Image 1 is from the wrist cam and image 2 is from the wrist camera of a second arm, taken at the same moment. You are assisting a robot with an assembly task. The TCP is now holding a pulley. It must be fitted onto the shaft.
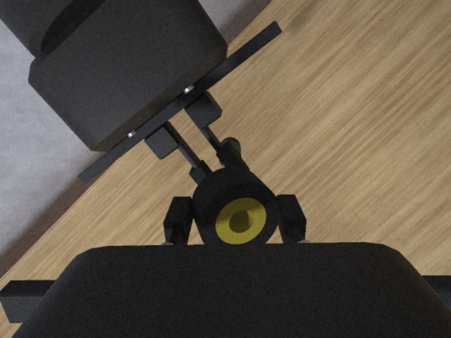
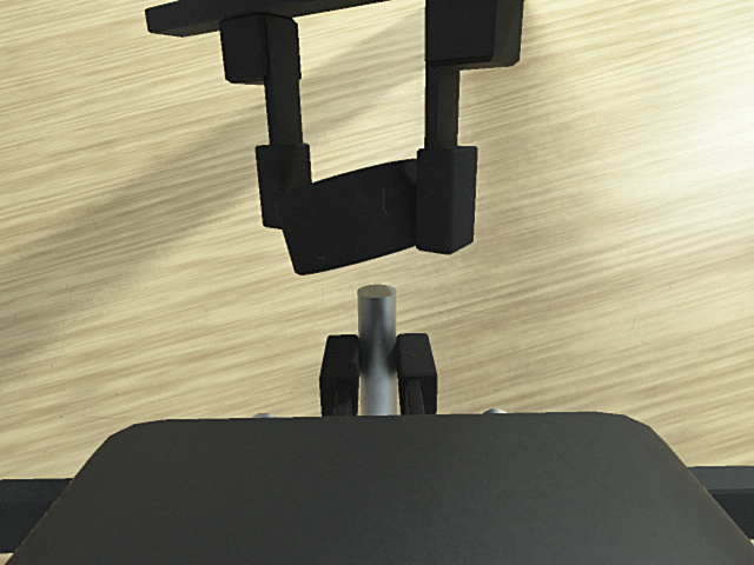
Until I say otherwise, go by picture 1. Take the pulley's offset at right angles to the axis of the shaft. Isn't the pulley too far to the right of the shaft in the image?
No

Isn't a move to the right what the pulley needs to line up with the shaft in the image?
Yes

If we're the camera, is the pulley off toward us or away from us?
toward us

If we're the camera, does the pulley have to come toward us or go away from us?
away from us

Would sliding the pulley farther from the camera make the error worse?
No

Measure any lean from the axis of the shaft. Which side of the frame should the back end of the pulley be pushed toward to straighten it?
Left

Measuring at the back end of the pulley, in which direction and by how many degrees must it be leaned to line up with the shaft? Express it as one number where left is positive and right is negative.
+18°

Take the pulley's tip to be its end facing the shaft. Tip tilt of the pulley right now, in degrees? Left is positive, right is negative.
+18°
